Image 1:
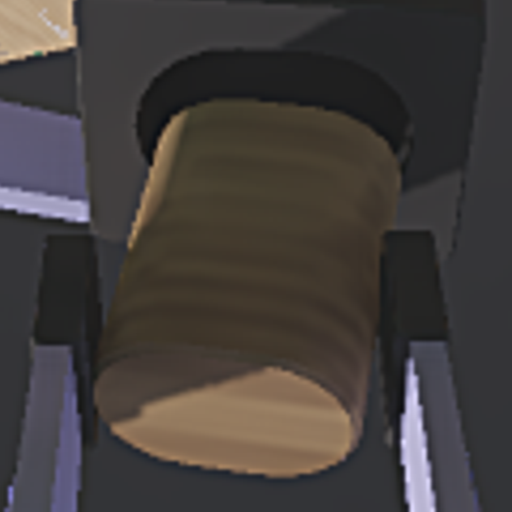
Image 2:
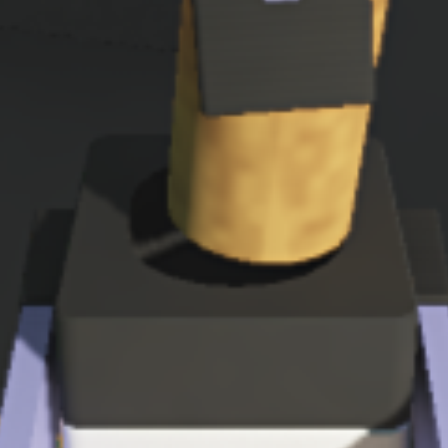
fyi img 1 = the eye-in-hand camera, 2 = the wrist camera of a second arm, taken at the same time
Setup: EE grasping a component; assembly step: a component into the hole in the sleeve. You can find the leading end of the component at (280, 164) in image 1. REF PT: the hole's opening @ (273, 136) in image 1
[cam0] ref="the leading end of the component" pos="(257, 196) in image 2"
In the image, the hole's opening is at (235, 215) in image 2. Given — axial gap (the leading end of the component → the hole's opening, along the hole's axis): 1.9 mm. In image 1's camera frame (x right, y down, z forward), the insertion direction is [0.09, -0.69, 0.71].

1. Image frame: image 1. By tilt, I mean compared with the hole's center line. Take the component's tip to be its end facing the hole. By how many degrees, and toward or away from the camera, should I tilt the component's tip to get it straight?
6 degrees, away from the camera.
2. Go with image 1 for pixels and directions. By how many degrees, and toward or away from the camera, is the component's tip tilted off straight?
6 degrees, toward the camera.
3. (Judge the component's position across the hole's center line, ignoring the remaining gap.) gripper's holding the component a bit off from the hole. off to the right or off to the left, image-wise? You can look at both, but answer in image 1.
to the right
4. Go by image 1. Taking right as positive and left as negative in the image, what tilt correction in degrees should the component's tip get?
-5°
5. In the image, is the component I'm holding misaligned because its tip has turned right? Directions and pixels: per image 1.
Yes
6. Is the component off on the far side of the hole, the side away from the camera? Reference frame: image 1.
Yes
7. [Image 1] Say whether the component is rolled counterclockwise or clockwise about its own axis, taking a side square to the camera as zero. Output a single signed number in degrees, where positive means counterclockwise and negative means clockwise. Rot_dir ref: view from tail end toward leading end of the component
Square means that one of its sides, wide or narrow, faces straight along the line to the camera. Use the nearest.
9
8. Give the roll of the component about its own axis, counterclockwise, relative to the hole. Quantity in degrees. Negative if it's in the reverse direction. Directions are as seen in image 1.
1
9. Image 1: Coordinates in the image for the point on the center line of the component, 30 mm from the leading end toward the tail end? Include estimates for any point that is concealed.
(233, 363)
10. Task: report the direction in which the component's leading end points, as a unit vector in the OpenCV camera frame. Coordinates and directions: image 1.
[0.18, -0.75, 0.64]
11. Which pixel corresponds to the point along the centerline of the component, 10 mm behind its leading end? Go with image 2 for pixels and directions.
(266, 122)
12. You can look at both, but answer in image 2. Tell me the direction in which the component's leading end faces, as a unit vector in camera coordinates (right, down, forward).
[-0.09, 0.83, 0.55]
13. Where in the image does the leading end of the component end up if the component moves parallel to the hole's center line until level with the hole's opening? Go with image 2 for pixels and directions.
(257, 211)
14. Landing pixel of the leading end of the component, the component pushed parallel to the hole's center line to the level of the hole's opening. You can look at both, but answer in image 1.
(281, 153)
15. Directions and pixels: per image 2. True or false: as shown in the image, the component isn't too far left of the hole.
True
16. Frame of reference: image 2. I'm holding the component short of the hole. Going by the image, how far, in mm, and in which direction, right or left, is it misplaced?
2.6 mm, right
